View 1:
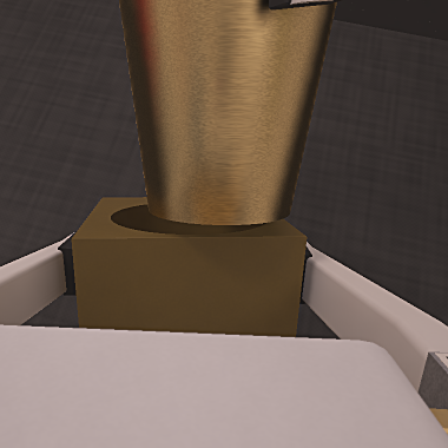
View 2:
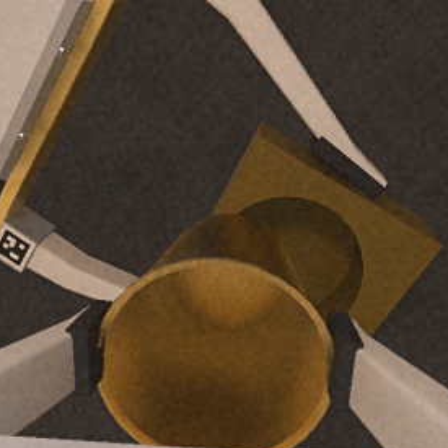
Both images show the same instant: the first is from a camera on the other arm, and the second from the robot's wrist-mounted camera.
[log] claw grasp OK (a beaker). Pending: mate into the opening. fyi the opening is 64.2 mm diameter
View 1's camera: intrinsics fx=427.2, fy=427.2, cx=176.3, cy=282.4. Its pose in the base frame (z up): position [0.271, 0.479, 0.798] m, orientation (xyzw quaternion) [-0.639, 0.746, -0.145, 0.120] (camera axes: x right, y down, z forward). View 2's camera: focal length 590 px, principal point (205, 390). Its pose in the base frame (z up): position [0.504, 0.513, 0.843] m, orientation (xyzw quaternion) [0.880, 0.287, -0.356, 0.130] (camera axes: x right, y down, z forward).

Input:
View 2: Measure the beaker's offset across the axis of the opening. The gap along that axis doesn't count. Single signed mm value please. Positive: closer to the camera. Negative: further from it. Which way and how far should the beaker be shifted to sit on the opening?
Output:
-2

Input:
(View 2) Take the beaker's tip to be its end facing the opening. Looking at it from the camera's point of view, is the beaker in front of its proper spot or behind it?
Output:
front

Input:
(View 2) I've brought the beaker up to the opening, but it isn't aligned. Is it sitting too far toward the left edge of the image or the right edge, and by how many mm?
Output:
The left edge, 22 mm

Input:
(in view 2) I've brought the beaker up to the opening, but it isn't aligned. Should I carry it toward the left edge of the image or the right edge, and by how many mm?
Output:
The right edge, 22 mm
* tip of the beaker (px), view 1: (218, 209)
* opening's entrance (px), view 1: (189, 215)
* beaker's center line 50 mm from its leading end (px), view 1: (224, 53)
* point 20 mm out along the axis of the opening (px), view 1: (190, 165)
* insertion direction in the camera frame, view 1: [0.00, 0.94, 0.35]
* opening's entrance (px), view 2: (283, 275)
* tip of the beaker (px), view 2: (228, 275)
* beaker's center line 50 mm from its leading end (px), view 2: (219, 332)
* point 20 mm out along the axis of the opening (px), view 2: (284, 295)
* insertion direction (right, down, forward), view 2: [0.09, -0.54, 0.83]
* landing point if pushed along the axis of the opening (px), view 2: (229, 269)
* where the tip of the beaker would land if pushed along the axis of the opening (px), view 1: (217, 226)
